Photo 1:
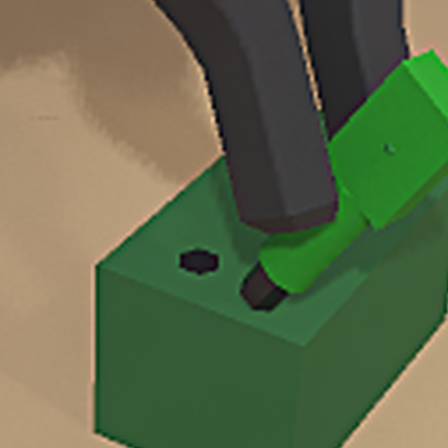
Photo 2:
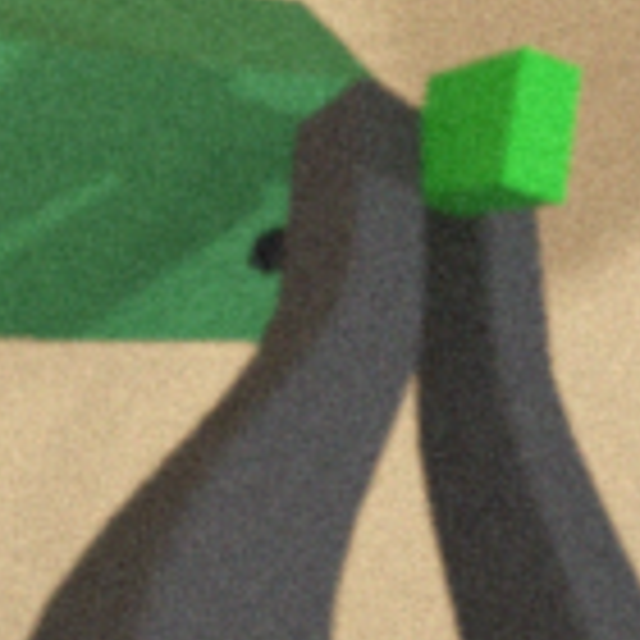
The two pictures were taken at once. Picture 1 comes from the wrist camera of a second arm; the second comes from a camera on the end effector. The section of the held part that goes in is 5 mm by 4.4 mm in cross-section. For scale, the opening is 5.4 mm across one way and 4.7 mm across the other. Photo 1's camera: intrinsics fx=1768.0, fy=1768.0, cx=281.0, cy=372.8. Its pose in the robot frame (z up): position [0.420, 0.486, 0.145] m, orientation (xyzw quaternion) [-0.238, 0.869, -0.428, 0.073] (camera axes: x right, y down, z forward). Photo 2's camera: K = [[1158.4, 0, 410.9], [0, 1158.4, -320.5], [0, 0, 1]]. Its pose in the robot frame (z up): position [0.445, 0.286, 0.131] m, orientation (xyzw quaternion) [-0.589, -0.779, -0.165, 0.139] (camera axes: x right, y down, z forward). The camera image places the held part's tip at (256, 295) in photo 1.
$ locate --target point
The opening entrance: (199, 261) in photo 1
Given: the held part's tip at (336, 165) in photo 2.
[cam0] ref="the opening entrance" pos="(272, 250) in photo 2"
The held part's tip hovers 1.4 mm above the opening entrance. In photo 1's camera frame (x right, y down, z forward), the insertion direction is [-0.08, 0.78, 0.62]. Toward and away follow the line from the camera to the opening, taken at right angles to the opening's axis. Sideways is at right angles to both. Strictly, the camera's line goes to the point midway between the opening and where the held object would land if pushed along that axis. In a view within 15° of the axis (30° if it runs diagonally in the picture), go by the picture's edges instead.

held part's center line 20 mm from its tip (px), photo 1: (353, 194)
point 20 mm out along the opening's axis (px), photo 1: (208, 112)
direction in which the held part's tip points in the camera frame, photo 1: [-0.52, 0.50, 0.69]
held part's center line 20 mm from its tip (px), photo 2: (433, 145)
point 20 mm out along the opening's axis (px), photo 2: (344, 379)
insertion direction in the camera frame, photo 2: [-0.41, -0.09, 0.91]
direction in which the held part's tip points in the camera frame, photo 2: [-0.47, 0.41, 0.78]
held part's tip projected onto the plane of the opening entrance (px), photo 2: (331, 159)
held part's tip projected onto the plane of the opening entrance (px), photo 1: (256, 304)

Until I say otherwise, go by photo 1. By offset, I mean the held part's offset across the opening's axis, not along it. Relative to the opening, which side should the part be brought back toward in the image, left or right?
Left

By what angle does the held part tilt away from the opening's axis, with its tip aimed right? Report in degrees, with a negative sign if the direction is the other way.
-27

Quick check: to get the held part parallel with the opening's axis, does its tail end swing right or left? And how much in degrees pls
27° left

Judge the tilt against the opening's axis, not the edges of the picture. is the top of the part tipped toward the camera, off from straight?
yes

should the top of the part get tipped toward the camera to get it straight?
no

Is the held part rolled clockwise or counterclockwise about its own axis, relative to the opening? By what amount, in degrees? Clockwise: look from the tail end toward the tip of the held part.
12° clockwise

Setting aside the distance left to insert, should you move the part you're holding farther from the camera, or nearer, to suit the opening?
Farther

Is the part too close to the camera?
Yes.
